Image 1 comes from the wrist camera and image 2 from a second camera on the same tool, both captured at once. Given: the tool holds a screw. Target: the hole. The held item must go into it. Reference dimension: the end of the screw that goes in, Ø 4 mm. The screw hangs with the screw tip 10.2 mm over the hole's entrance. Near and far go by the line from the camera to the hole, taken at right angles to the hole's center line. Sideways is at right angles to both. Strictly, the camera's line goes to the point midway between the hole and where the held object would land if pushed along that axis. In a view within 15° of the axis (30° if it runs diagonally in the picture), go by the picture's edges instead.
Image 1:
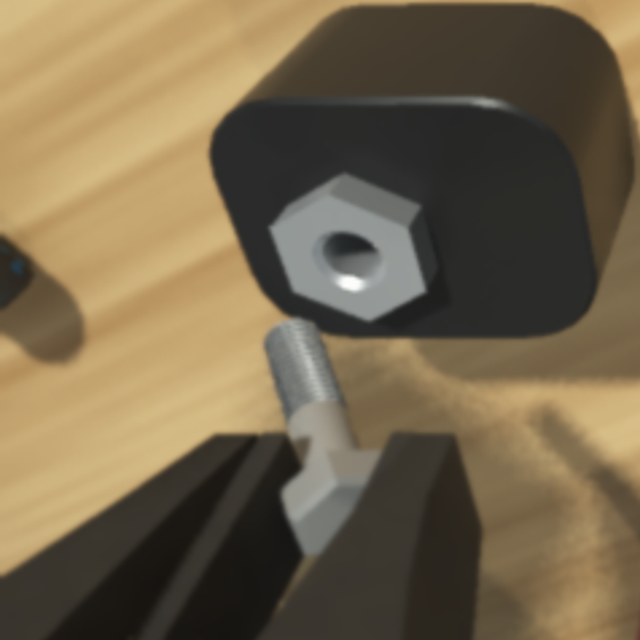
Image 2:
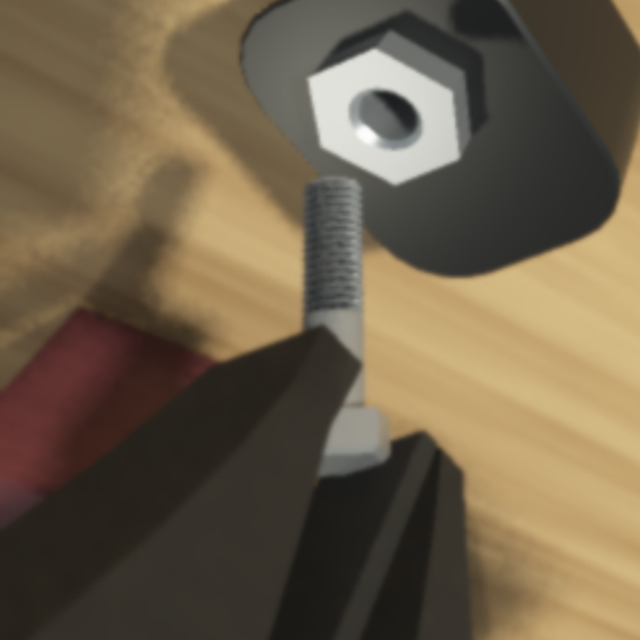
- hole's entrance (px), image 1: (349, 260)
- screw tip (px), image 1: (291, 339)
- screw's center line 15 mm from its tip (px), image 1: (333, 465)
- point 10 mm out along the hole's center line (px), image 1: (297, 337)
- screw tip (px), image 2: (333, 187)
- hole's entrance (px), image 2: (385, 119)
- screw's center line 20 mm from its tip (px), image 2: (333, 459)
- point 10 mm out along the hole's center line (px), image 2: (337, 189)
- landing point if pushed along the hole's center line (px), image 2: (382, 116)
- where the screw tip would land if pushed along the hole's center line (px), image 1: (344, 260)
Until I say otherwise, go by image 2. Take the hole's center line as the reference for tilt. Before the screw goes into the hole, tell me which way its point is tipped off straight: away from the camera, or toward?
Toward
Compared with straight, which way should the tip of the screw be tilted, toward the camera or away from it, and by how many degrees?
Away from the camera, 17°
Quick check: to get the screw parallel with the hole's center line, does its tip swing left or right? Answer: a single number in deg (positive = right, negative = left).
28
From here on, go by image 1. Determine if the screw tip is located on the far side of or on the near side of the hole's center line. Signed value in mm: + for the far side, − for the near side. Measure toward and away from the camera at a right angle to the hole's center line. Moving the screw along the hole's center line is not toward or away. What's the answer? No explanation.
0.3
